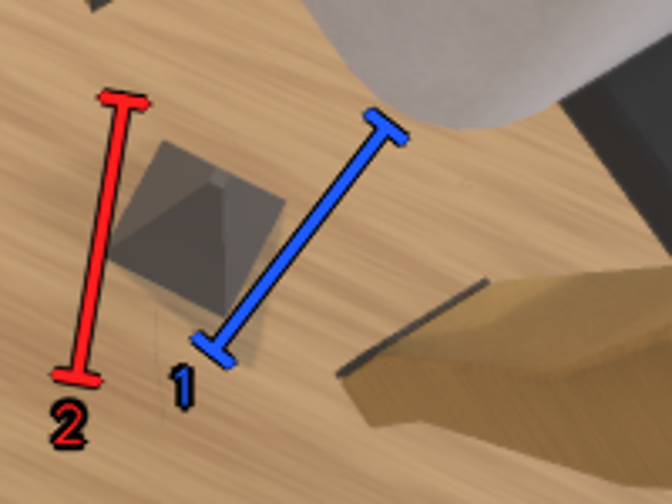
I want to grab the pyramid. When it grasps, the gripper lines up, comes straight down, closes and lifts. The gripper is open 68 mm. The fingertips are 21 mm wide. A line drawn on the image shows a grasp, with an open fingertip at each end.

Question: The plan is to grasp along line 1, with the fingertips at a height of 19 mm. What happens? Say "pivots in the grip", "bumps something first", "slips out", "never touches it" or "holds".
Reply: never touches it
